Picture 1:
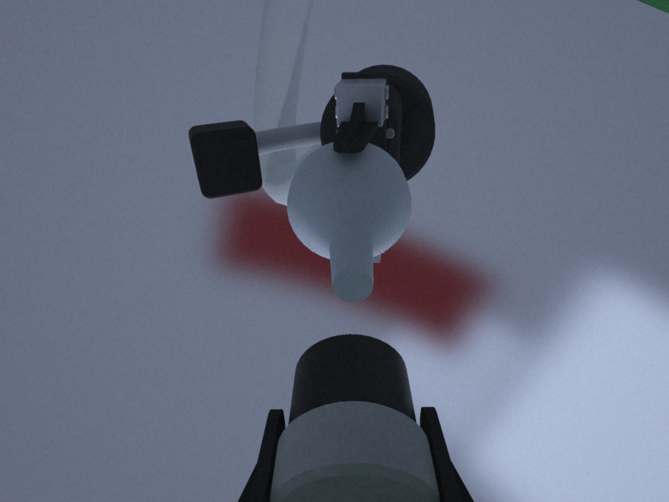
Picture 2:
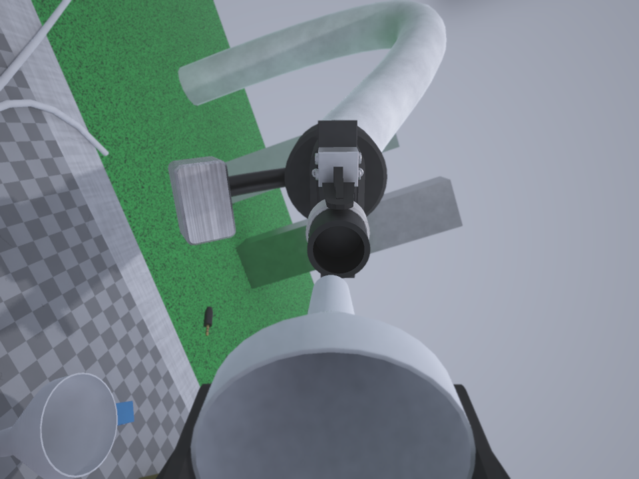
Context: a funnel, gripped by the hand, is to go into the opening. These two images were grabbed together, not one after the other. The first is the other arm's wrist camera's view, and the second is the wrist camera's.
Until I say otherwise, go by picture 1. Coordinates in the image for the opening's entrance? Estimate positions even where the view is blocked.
(350, 376)
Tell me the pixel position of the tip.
(352, 285)
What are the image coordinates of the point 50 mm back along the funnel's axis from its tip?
(349, 212)
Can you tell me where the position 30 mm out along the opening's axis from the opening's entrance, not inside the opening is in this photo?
(348, 297)
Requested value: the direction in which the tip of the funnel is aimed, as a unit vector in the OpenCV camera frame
[-0.01, 0.50, -0.87]
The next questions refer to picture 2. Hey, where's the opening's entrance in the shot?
(338, 250)
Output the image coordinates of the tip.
(330, 291)
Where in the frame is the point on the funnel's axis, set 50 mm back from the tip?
(331, 407)
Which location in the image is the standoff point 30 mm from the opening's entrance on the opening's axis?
(340, 285)
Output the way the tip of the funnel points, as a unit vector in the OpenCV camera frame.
[0.02, -0.36, 0.93]
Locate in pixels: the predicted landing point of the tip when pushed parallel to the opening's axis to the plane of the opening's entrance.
(330, 253)
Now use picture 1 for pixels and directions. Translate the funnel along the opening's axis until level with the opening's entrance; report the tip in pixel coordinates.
(356, 366)
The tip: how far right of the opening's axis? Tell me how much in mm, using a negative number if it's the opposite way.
1.3
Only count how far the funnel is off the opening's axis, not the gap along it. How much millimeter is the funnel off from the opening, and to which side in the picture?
1.3 mm to the right
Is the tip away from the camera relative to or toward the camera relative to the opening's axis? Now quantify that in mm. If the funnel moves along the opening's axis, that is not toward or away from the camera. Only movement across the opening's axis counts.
Toward, 3.2 mm
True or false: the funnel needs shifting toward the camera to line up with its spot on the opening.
False
